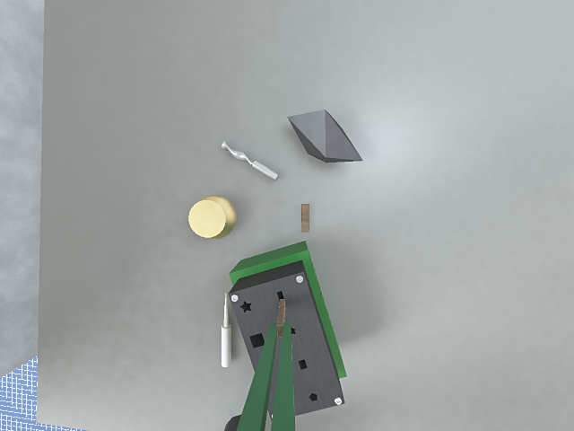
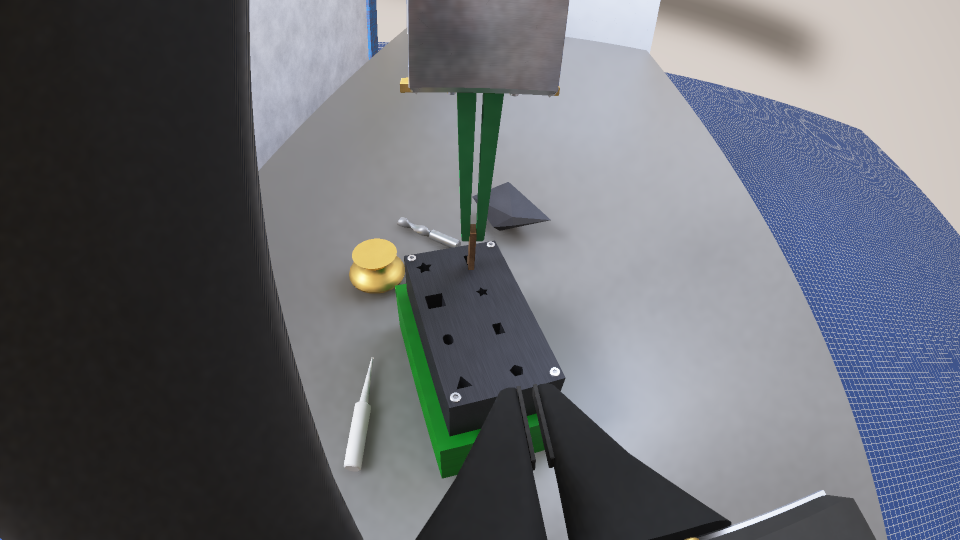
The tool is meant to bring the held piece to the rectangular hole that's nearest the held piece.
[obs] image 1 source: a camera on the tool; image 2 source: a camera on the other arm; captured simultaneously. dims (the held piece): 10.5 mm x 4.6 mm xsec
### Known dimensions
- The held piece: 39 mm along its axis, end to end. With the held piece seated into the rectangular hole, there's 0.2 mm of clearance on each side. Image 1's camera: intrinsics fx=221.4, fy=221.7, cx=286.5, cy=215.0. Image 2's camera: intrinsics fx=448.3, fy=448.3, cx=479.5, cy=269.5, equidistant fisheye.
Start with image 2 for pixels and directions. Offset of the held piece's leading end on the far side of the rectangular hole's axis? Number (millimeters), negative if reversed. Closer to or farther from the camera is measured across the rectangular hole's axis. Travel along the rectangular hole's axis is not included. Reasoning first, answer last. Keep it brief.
Image 2: tip at (470, 265), rectangular hole at (468, 259)
Image 1: tip at (282, 303), rectangular hole at (280, 296)
Let g be the gap along the axis, d the offset away from image 2's camera, and s the offset to the right in image 2
s ≈ 2.0 mm
In image 2 it looks -4.0 mm out along the axis: 0.74 g + 0.67 d = -4.0
In image 1 it looks 5.9 mm out along the axis: 0.42 g - 0.9 d - 0.12 s = 5.9
Solving: g = 0.5 mm, d = -6.6 mm
Answer: -6.6
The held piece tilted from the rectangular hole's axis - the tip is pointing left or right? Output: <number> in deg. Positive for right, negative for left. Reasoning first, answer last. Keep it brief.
Tip at (470, 265)
30 mm back along its center line: (472, 237)
If it were straight, that would be at (472, 235)
The difference has a component of 0.3 px right
At about 1.38 px/mm, that's 0.3 / 1.38 = 0.2 mm
Its tail end leans asin(0.2 / 30) = 0° that way
Answer: 0
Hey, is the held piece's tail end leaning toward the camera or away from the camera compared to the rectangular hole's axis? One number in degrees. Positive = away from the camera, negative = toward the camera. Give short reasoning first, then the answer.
If it were straight, the held piece would be seen about 47° from end-on
It's seen about 42° from end-on
Its tail end leans 47 - 42 = 5° toward the camera, so its tip points away from the camera
Answer: -5
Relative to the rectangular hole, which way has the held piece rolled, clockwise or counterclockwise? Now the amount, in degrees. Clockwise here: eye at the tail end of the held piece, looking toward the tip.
clockwise, 14 deg
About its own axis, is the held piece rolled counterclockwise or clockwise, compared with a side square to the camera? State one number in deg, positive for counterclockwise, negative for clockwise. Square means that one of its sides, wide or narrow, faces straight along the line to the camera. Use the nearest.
+6
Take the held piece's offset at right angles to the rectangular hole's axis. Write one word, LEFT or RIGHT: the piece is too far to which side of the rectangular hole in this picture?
RIGHT
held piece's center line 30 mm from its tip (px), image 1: (280, 324)
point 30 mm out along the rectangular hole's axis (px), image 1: (278, 313)
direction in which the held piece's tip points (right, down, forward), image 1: [0.03, -0.16, 0.99]
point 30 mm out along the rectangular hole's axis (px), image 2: (469, 229)
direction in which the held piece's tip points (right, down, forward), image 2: [-0.06, 0.66, 0.75]
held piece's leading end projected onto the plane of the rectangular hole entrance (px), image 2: (470, 265)
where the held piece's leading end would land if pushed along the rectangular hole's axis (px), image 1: (282, 303)
